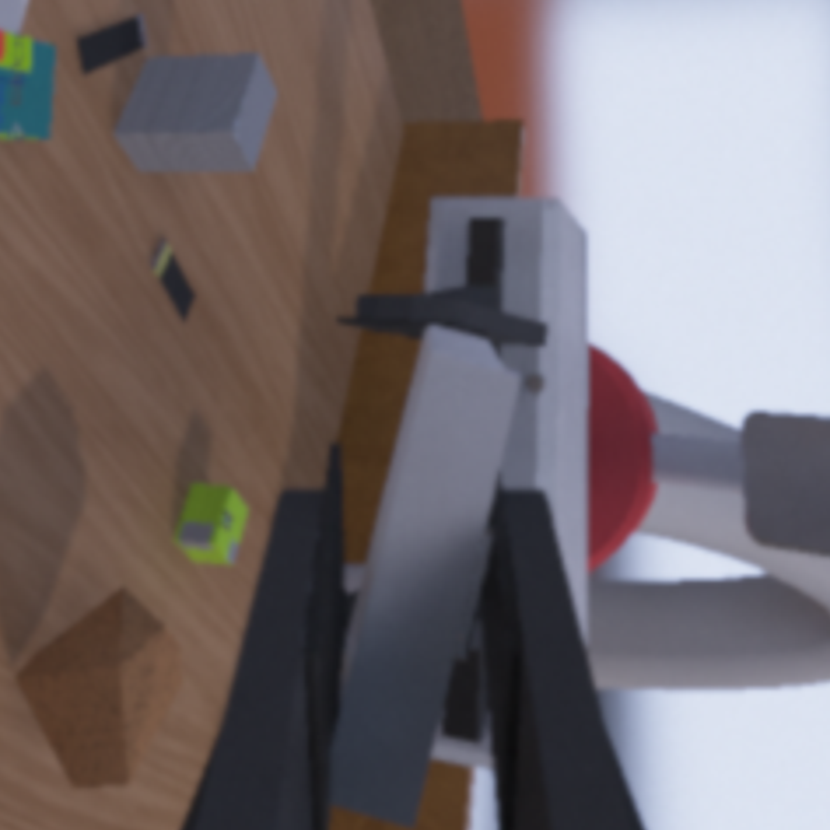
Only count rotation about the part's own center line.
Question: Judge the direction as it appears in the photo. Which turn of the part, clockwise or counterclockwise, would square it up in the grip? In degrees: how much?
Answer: counterclockwise, 15°
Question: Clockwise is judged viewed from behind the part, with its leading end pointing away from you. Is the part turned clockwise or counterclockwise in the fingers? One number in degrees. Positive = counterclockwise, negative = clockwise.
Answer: -15
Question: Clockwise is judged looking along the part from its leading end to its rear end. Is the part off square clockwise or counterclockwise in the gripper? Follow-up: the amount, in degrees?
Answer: counterclockwise, 15°
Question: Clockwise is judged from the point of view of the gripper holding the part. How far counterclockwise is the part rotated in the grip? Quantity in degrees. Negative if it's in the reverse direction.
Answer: -15
